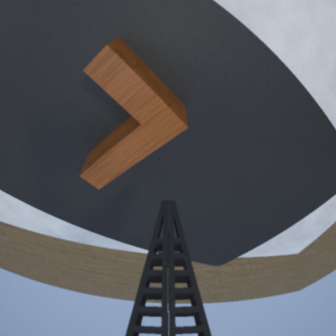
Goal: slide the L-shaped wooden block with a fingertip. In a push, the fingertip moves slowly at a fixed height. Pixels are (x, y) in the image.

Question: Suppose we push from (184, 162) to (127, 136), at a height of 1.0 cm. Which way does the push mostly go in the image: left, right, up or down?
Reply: left

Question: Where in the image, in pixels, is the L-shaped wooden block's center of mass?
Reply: (128, 122)

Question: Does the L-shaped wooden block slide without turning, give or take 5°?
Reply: No.
